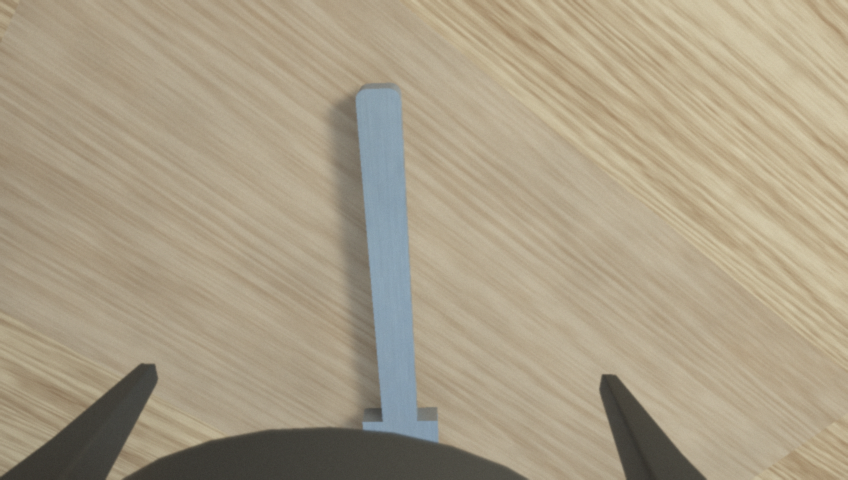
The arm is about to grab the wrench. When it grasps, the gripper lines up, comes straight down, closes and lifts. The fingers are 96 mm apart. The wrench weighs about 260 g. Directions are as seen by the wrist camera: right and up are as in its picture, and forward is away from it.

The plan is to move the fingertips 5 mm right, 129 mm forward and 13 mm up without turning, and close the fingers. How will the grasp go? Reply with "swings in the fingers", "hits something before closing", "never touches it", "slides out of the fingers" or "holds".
holds

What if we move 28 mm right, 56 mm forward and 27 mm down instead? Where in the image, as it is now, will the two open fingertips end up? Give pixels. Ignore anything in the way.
(327, 419) and (640, 426)

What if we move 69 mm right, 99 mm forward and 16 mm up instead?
(453, 272) and (709, 278)

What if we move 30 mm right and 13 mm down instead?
(294, 430) and (737, 440)

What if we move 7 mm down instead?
(156, 402) and (600, 413)

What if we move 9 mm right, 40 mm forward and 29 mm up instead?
(249, 237) and (590, 245)

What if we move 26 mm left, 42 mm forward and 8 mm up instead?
(128, 312) and (466, 320)

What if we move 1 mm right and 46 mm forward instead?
(227, 338) and (558, 345)

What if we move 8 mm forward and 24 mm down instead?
(172, 469) and (590, 479)
